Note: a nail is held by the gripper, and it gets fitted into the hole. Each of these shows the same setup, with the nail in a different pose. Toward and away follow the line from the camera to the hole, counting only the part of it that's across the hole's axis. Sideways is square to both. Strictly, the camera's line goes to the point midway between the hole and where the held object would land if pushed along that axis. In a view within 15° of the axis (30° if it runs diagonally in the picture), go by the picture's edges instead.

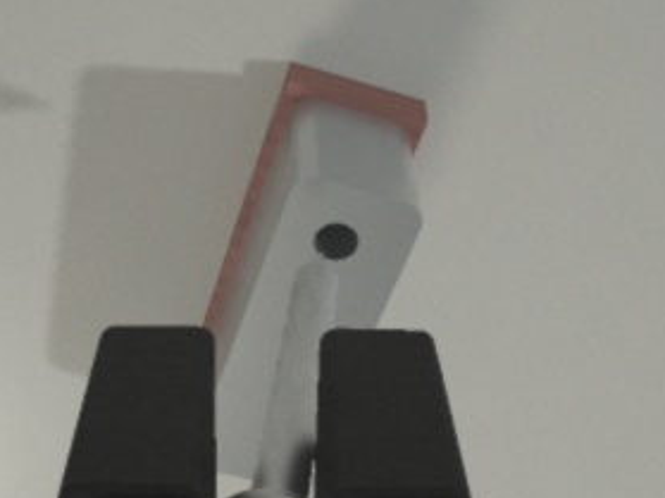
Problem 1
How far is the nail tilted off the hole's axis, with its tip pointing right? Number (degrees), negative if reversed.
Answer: 5
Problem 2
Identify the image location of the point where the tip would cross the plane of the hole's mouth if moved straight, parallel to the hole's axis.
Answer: (318,221)

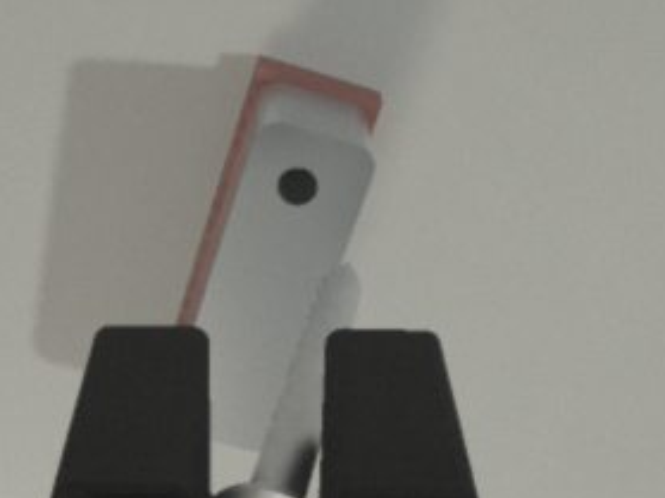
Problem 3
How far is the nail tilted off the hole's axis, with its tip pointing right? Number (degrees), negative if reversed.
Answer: 10
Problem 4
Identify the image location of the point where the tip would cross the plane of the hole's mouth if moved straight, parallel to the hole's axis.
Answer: (338,188)

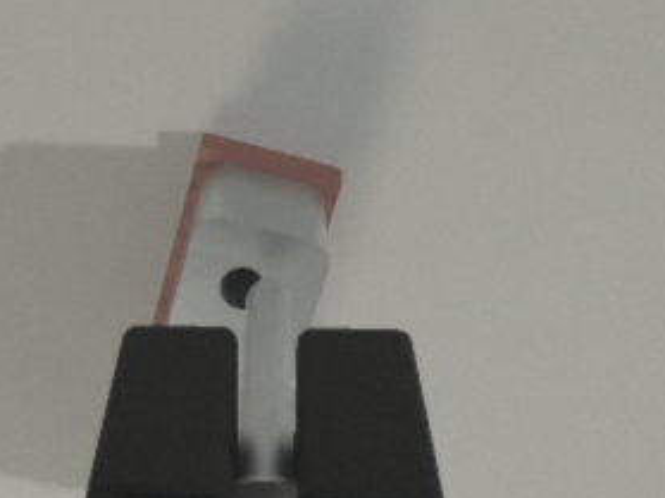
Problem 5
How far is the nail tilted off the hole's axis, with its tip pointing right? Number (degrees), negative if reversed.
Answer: 0
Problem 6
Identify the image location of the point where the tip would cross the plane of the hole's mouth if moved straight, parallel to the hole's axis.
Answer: (269,269)

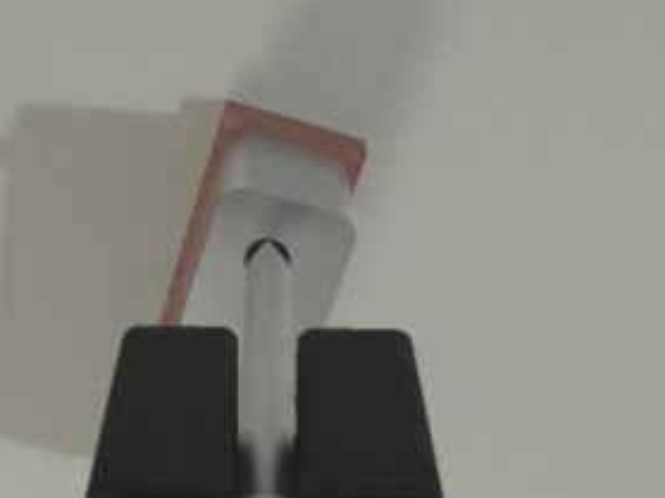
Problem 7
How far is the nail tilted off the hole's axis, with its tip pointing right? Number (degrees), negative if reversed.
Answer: 0
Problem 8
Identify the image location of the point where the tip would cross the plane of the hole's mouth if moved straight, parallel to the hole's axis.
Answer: (268,240)

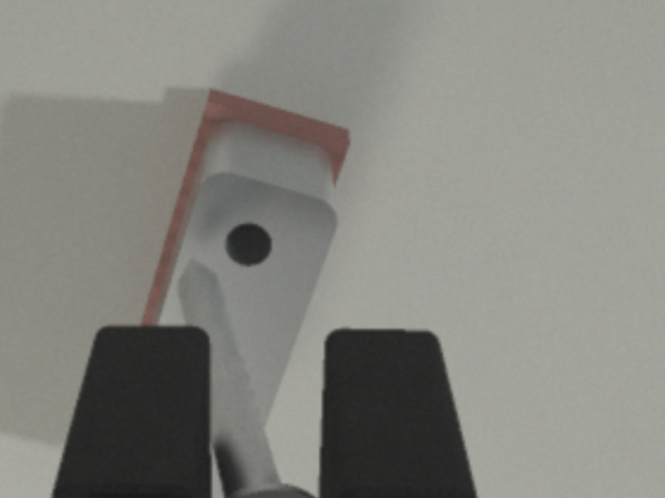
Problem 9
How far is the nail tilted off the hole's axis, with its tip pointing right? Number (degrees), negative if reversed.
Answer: -9
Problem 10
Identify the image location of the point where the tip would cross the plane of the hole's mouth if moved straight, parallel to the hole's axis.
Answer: (193,251)

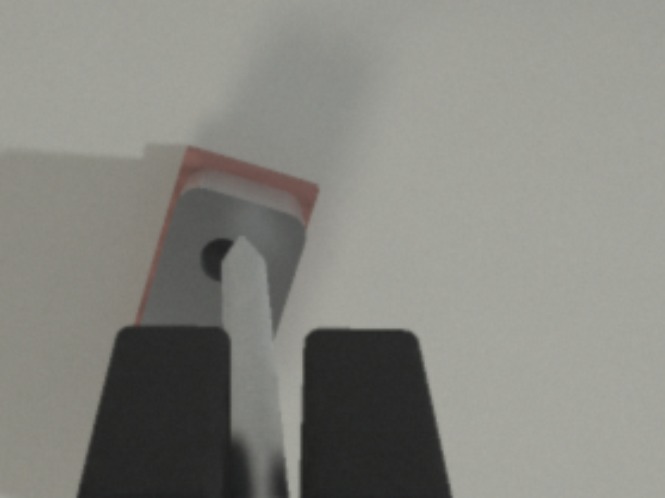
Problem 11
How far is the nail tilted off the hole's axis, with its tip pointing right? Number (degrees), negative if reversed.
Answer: -2
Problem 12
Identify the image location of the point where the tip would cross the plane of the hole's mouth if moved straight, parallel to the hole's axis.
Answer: (242,225)

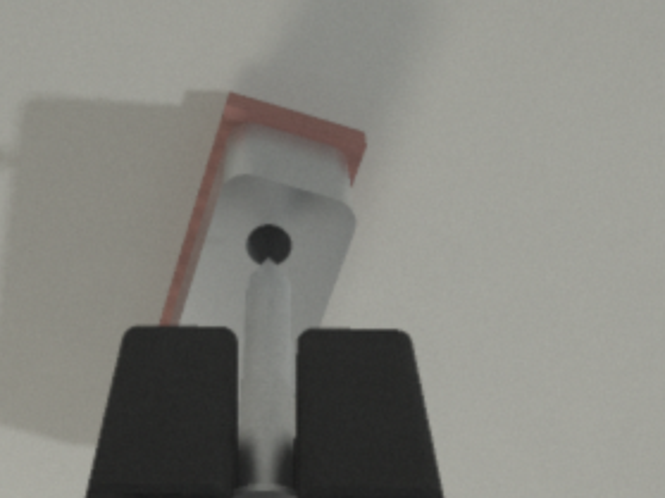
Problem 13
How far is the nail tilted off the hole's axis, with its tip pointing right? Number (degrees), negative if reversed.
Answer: 0
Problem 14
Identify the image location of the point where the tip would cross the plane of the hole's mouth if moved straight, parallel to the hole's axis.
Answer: (268,245)

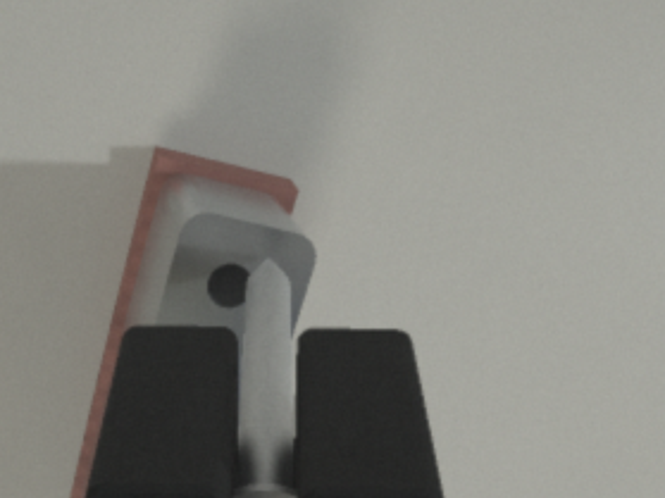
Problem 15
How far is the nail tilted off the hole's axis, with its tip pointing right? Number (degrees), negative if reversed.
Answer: 13
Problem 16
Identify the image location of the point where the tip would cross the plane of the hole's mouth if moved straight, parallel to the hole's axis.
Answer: (266,258)
